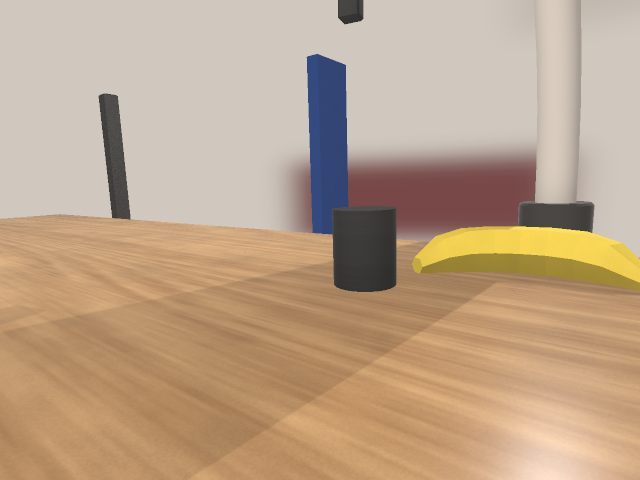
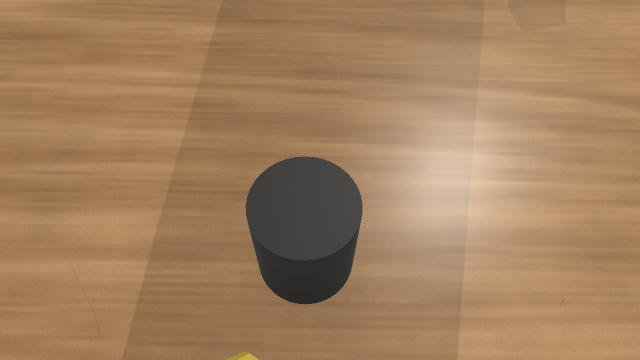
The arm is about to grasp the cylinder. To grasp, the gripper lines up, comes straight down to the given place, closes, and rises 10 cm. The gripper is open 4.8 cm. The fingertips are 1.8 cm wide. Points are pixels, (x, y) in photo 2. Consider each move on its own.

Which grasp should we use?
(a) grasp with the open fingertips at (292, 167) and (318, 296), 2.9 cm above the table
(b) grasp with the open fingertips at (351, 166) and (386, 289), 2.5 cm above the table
(a)
